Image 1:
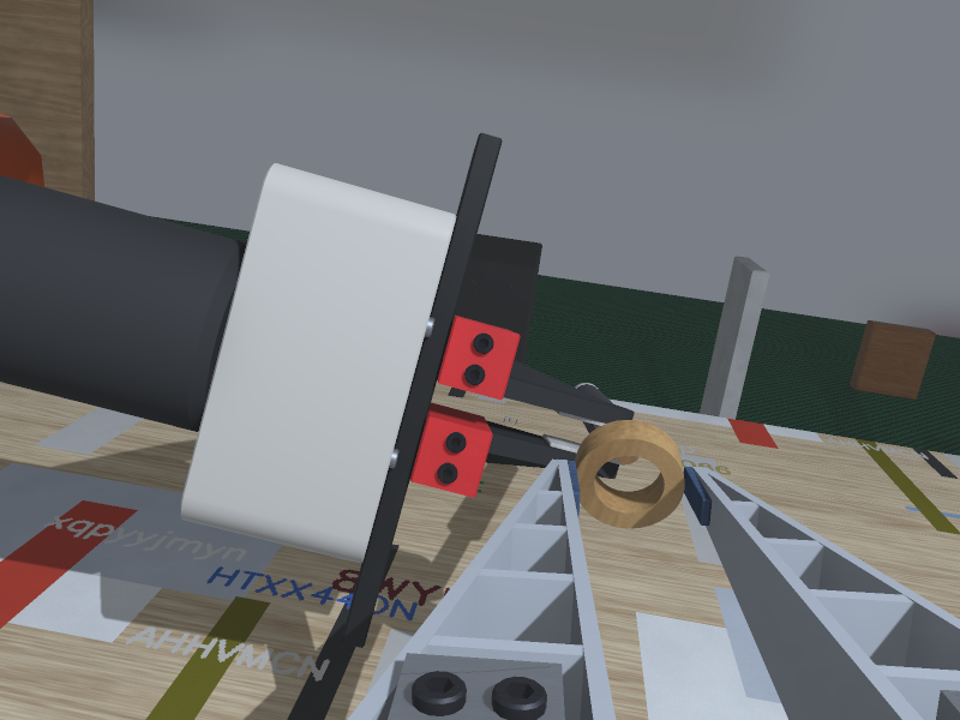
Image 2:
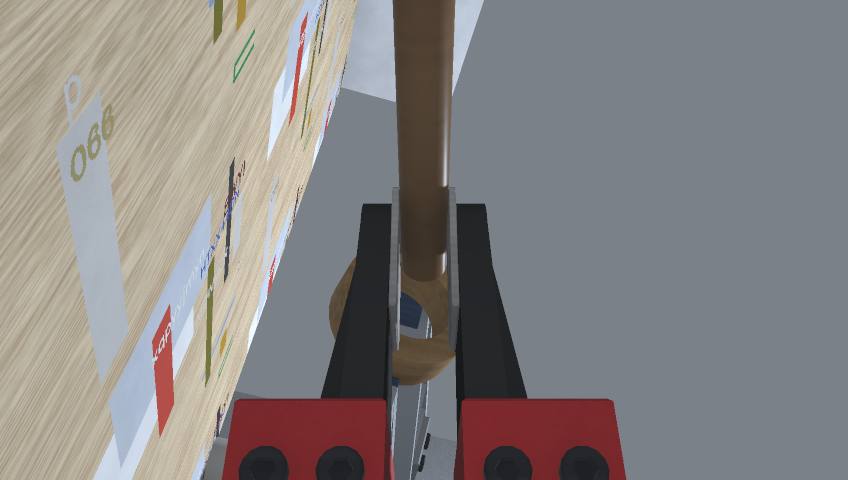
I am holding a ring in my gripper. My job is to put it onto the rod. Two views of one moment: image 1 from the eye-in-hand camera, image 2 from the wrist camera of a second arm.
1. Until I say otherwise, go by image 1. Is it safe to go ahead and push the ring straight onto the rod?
No. Tilt the ring's tail end 4.3 deg to the right and 24.2 deg toward the top of the picture, pivoting on its leading end. Then guide it straight on.
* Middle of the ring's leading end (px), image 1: (627, 464)
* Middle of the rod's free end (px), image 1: (626, 449)
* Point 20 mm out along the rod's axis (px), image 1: (636, 463)
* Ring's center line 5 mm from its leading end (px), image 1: (628, 475)
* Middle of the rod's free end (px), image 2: (424, 264)
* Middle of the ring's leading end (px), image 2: (411, 299)
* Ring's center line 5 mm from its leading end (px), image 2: (400, 313)
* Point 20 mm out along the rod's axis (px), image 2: (424, 332)
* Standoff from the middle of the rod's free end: 9.3 mm
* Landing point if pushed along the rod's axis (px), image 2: (411, 265)
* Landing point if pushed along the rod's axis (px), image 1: (623, 457)
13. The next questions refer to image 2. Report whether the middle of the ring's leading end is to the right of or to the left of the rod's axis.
Left
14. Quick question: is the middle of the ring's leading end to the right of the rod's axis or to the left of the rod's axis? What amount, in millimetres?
2.2 mm left
